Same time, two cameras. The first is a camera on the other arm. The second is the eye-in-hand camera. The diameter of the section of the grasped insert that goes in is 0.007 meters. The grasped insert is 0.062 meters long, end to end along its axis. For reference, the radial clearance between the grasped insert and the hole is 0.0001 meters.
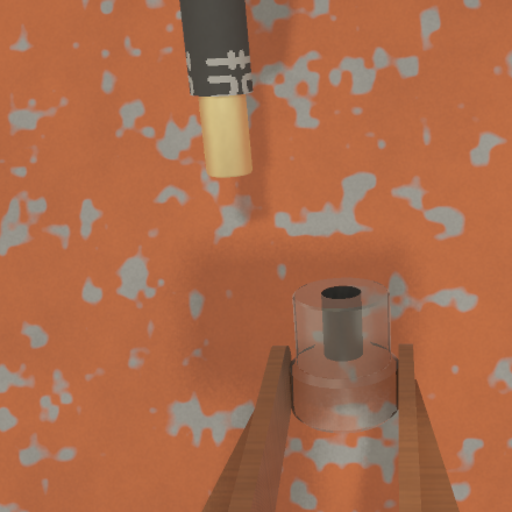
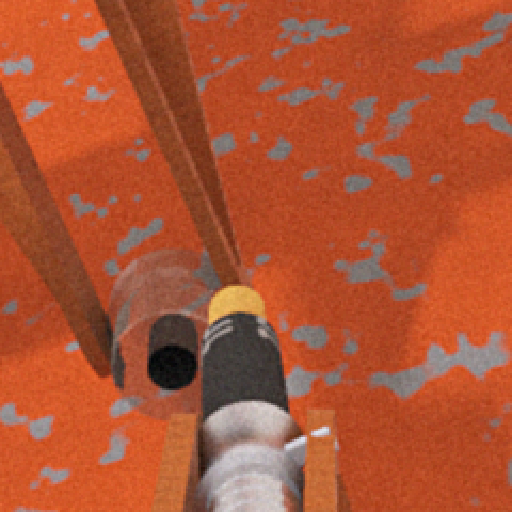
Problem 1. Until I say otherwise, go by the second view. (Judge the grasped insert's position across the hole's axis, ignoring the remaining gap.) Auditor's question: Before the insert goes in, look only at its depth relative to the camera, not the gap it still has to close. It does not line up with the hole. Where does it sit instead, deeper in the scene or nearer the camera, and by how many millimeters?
Nearer the camera, 19 mm

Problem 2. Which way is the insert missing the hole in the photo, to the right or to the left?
It's missing it to the right.
